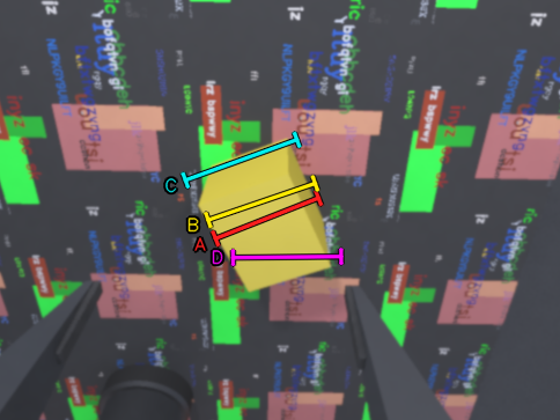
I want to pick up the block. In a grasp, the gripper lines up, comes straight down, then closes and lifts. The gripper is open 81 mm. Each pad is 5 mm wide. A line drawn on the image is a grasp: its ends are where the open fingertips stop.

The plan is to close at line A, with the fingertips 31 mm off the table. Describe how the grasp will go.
It's held firmly, and lifts cleanly.
